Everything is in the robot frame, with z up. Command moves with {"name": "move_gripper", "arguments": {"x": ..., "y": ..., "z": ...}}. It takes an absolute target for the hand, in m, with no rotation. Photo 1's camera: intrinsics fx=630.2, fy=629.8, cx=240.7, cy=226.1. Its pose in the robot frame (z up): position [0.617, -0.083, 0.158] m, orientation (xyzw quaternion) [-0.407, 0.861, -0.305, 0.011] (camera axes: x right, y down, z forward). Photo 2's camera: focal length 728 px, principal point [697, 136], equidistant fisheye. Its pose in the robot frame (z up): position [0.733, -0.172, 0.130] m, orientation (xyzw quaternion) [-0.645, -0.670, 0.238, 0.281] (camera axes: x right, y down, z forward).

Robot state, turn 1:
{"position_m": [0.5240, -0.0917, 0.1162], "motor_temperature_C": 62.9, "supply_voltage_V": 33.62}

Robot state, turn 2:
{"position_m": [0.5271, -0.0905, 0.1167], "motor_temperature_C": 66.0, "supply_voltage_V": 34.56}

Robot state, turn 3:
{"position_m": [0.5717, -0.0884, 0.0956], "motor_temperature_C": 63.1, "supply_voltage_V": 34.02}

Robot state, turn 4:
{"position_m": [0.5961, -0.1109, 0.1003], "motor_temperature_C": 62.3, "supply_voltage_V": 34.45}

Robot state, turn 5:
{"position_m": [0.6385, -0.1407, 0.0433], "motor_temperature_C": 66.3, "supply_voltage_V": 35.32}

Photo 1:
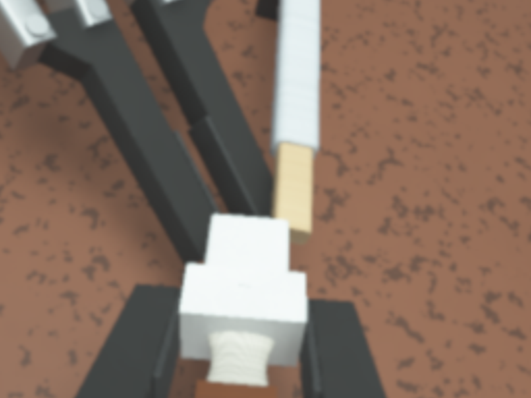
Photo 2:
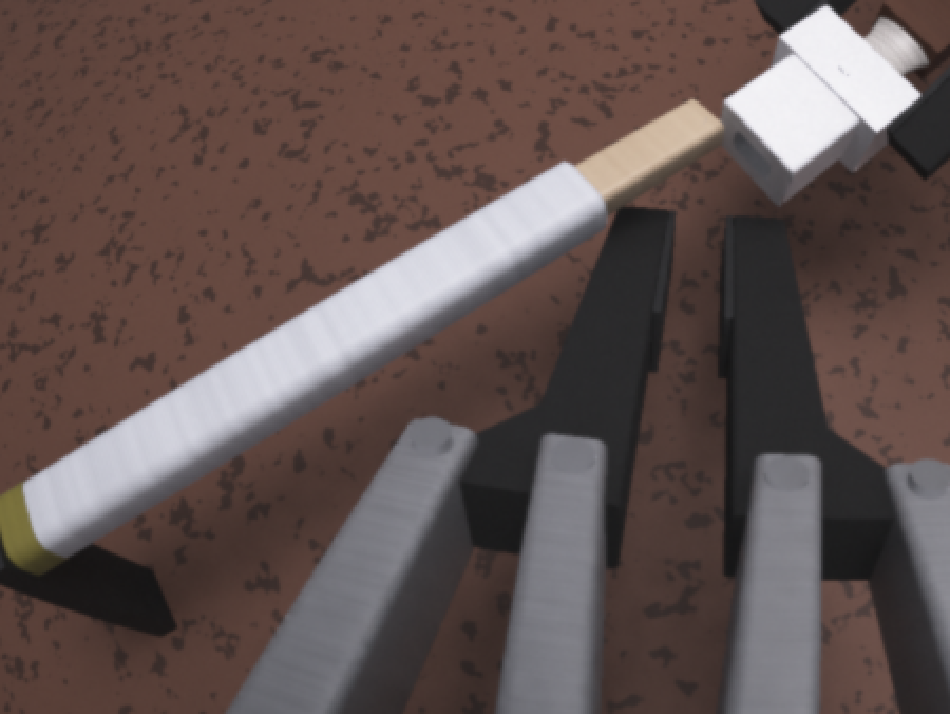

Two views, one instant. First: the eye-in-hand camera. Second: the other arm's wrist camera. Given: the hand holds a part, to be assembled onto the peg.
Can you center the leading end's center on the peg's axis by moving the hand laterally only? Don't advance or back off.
{"name": "move_gripper", "arguments": {"x": 0.6315, "y": -0.1470, "z": 0.0449}}
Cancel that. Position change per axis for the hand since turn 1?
[0.1145, -0.0490, -0.0729]
